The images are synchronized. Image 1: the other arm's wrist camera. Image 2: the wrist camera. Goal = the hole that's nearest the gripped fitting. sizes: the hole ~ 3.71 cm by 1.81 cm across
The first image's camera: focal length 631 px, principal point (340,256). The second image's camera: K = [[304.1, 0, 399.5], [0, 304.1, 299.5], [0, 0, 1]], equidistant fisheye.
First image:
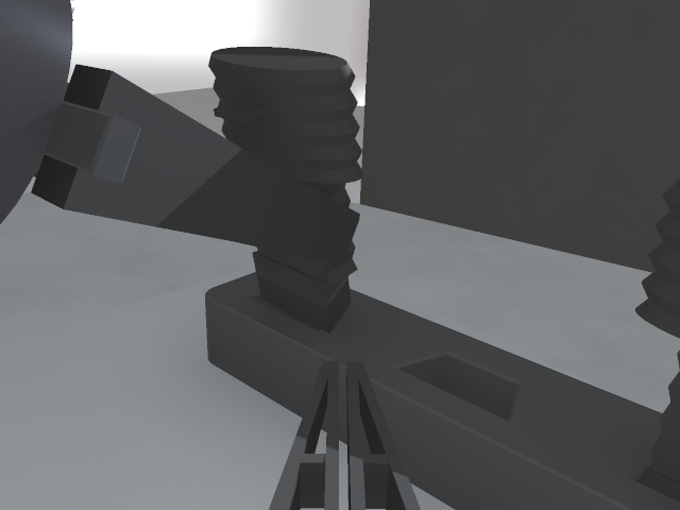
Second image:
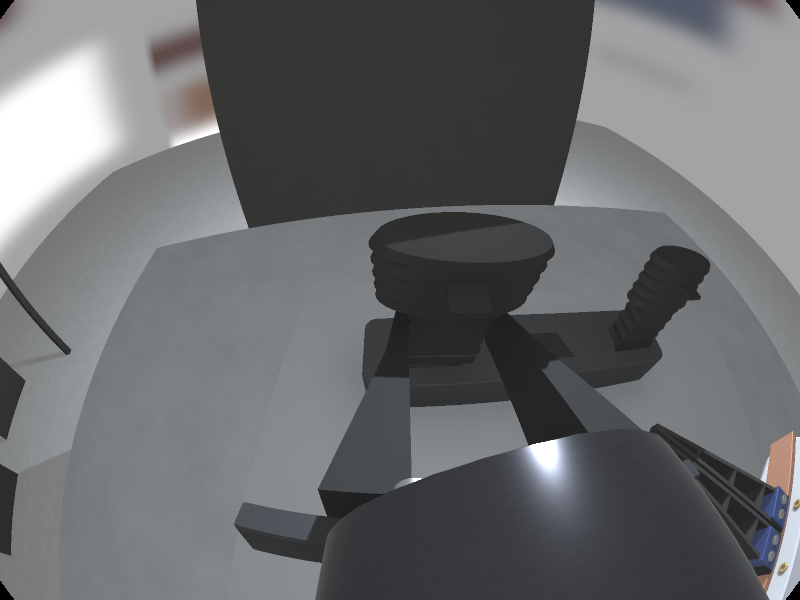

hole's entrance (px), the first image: (297,303)
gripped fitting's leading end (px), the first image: (311,305)
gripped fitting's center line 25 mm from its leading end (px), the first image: (302,244)
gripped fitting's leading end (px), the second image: (438,349)
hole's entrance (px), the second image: (424,351)
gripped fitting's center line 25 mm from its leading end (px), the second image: (444,329)
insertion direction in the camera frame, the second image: [0.01, 0.68, 0.73]
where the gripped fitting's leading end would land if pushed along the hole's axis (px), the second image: (438,351)
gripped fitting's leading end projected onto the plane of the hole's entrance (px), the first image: (311,310)

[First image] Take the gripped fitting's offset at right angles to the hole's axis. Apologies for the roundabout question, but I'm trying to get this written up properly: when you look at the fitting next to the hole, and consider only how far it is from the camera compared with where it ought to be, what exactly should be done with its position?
Move it farther from the camera

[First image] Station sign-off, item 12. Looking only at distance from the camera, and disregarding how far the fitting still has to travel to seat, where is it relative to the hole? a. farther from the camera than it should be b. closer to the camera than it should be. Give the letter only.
b

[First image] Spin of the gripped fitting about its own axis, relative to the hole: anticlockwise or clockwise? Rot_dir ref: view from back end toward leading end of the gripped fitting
clockwise

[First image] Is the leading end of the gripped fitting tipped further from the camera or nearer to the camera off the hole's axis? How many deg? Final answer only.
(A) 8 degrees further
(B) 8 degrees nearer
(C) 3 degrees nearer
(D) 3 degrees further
A

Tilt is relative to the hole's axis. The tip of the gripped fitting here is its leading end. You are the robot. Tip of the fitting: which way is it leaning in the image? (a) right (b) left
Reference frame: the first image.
a

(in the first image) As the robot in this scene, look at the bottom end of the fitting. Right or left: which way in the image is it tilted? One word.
right
